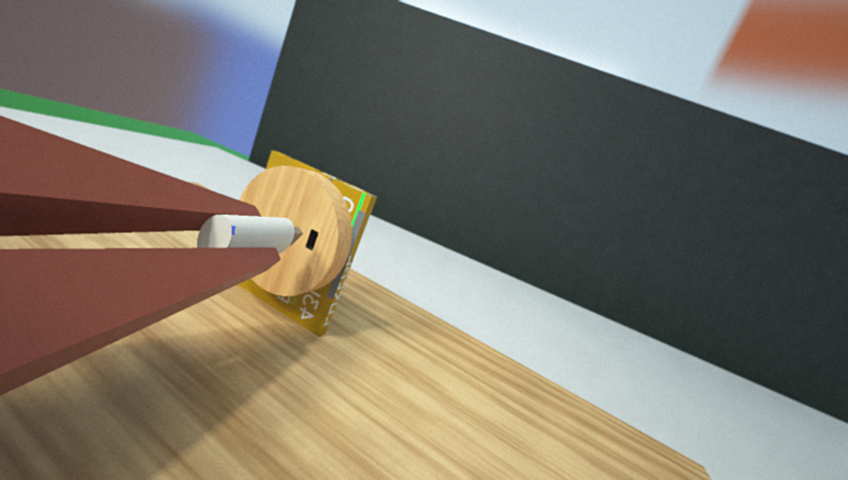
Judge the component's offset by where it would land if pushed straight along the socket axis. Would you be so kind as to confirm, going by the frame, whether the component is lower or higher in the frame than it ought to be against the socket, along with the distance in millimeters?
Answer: Higher, 2 mm
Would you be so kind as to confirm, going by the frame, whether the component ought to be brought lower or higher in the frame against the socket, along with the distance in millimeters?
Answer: Lower, 2 mm
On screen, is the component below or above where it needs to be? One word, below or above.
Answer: above
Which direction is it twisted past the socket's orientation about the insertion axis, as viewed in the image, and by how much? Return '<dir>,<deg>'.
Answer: clockwise,28
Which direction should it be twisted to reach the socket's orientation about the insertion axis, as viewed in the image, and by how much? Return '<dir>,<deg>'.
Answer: counterclockwise,28
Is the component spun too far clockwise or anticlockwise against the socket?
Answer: clockwise
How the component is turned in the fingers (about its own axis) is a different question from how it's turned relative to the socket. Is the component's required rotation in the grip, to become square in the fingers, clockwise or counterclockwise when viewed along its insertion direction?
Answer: Clockwise
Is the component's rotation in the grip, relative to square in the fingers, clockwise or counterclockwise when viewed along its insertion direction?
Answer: Counterclockwise
